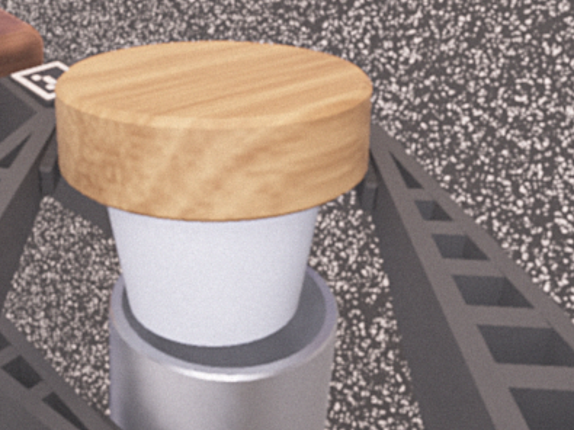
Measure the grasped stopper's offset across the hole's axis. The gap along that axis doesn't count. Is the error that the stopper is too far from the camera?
No
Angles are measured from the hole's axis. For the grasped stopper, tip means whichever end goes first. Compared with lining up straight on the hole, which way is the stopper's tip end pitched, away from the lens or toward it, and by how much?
Toward the lens, 4°
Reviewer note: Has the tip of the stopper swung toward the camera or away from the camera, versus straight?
The tip has swung 4° toward the camera.
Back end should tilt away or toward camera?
toward
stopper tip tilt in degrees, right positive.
3
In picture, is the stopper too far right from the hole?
No
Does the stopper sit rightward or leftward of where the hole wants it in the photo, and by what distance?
Leftward, 1.6 mm
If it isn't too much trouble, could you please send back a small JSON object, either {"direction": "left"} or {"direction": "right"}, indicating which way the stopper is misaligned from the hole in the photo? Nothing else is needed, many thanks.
{"direction": "left"}
